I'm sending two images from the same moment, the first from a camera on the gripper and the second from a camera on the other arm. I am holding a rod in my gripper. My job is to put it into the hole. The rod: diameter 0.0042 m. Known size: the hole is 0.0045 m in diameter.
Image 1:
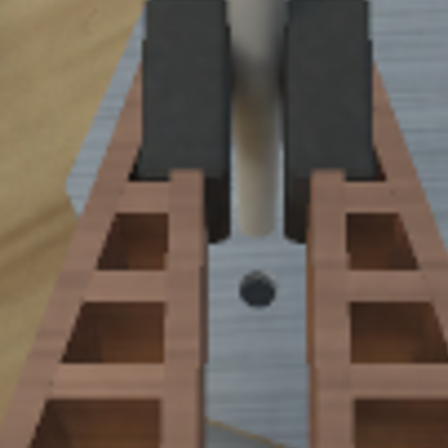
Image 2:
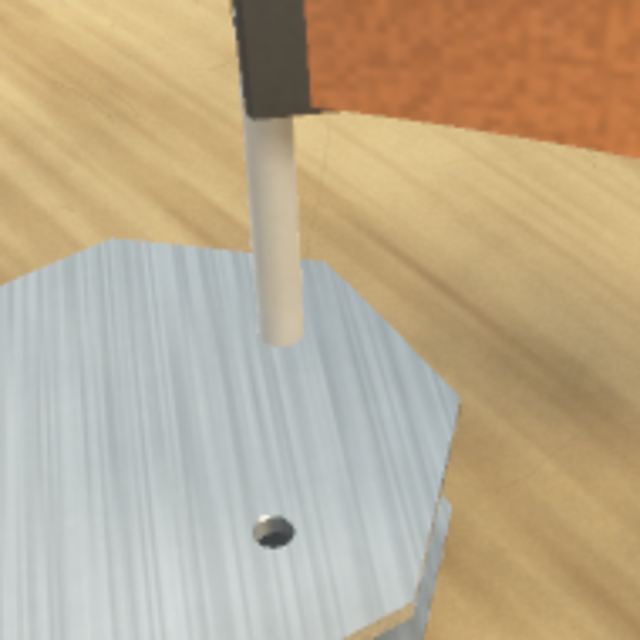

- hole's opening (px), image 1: [258, 289]
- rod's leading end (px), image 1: [257, 219]
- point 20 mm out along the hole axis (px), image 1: [258, 232]
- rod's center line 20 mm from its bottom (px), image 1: [257, 142]
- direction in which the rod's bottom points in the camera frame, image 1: [0.00, 0.40, 0.92]
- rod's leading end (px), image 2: [280, 331]
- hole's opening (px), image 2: [274, 531]
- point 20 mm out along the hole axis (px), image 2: [262, 408]
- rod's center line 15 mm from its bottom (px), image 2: [273, 205]
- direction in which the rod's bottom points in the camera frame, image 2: [0.07, 0.57, 0.82]
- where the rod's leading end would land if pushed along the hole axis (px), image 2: [295, 530]
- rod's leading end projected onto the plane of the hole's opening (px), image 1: [257, 307]

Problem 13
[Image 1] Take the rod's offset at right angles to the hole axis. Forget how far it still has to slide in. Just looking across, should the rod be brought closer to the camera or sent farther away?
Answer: farther away

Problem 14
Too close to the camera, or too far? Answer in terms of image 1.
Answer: Too close.

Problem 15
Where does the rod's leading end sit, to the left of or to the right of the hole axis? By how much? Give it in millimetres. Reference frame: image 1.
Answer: 0.1 mm left
